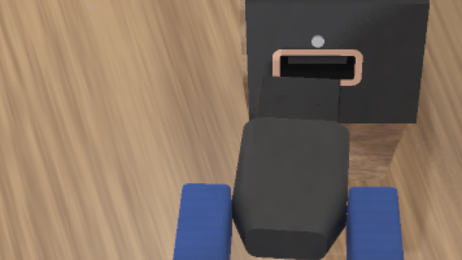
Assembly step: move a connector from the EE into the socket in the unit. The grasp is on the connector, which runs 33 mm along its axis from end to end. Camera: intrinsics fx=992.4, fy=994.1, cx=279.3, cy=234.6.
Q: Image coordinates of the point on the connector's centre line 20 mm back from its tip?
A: (292, 175)
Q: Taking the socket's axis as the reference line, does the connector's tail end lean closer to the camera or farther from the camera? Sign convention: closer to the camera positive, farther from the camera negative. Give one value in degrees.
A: 0
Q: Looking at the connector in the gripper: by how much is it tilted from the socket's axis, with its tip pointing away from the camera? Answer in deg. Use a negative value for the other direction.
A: 0
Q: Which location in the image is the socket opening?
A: (317, 67)
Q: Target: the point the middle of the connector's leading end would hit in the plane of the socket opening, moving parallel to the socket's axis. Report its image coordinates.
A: (301, 50)
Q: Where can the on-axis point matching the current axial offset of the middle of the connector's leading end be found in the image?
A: (317, 106)
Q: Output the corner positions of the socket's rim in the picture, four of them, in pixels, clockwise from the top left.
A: (279, 55), (355, 55), (354, 79), (279, 79)
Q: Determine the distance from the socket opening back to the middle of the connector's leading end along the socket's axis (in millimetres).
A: 10.1
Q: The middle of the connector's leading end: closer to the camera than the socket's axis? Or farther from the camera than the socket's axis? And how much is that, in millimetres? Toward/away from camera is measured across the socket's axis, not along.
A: 3.4 mm closer
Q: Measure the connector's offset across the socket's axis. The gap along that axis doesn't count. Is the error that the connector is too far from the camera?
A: No
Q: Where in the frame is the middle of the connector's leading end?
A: (301, 88)
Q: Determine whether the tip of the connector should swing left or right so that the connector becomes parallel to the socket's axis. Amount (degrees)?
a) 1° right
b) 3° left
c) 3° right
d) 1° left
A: b
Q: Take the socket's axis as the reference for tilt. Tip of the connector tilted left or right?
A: Right
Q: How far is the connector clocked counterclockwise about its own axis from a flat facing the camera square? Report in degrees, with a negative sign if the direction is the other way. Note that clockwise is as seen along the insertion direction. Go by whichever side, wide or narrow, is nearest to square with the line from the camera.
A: 3
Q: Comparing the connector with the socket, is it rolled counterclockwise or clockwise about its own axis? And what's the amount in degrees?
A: 1° clockwise
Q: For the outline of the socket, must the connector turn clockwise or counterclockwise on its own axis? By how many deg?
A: 1° counterclockwise
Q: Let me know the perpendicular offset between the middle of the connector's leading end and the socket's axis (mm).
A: 4.2
